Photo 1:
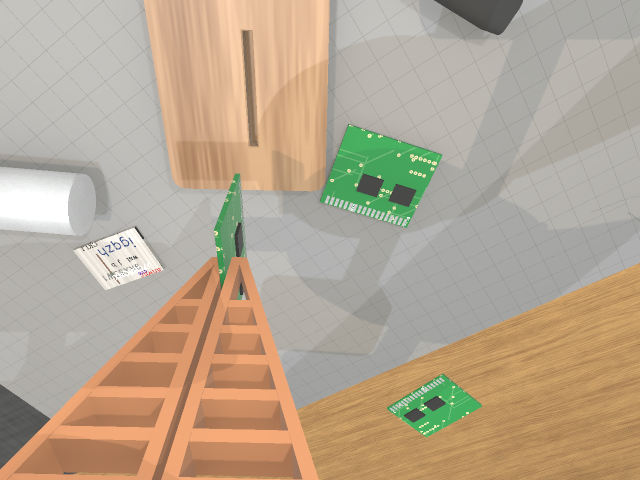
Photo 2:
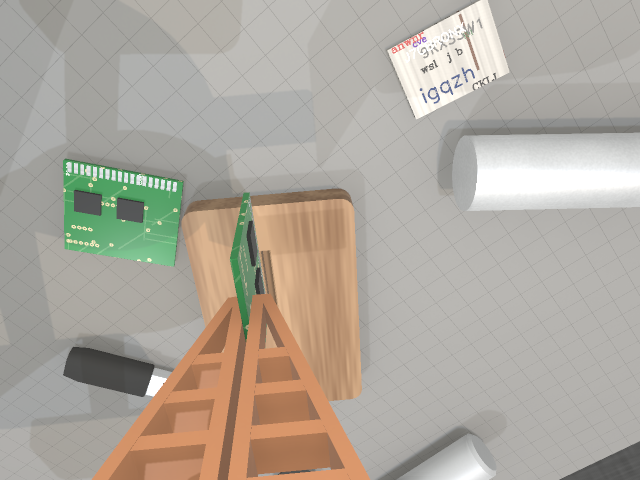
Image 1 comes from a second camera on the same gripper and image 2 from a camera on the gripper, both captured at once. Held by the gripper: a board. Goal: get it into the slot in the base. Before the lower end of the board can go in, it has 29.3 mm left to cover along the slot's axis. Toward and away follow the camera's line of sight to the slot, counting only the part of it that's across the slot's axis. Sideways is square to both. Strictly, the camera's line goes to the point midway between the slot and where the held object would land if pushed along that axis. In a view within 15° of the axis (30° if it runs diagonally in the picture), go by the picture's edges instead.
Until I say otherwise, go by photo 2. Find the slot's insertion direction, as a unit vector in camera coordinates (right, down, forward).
[-0.05, -0.48, 0.87]

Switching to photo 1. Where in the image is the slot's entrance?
[250, 92]

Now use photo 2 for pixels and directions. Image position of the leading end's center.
[256, 254]

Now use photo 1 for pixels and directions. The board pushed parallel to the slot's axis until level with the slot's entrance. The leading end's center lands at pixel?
[253, 186]

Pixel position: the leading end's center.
[242, 225]

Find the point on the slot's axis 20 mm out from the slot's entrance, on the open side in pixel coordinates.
[241, 111]

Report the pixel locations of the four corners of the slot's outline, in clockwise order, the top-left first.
[242, 31], [251, 31], [257, 146], [249, 146]

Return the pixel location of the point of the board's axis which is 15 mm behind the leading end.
[235, 250]

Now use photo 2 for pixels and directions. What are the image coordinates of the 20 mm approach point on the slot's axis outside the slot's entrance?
[269, 332]

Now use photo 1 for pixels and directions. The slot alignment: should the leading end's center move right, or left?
Left

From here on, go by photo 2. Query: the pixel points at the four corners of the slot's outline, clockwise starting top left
[260, 251], [269, 251], [281, 338], [274, 339]

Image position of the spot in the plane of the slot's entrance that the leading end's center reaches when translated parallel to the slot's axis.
[261, 209]

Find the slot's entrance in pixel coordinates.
[271, 297]

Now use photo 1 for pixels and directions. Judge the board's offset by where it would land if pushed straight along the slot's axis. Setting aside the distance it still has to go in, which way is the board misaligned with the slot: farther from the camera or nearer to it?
Farther

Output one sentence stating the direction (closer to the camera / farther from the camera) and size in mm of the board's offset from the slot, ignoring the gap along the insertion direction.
The board is 34 mm farther from the camera.
